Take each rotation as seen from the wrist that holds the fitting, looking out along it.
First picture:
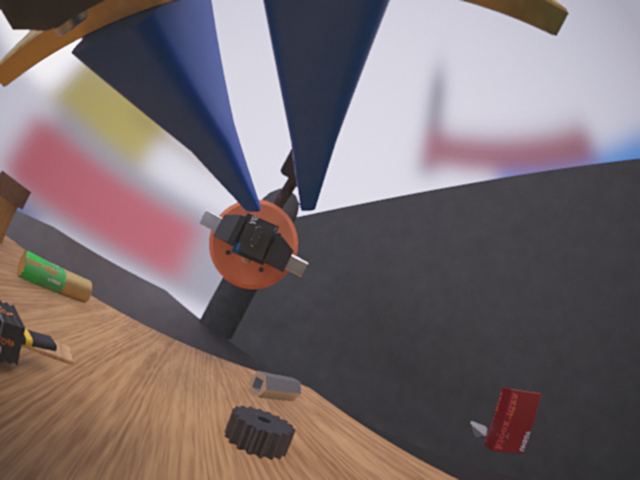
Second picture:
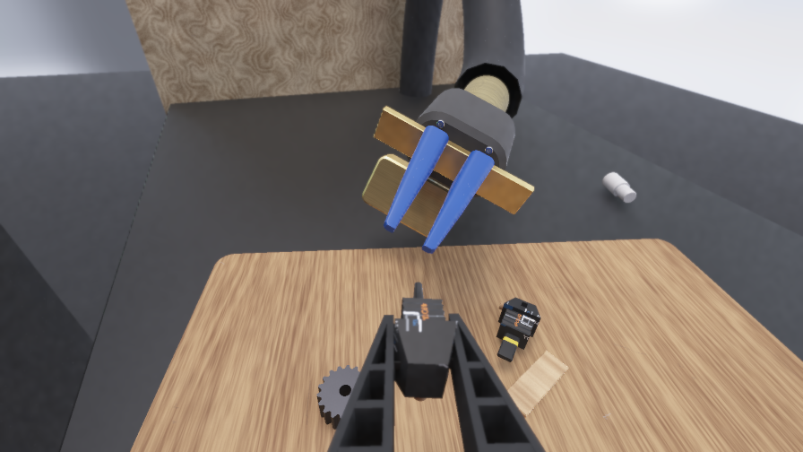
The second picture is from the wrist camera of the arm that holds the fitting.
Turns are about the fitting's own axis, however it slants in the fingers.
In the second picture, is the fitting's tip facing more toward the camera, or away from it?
away
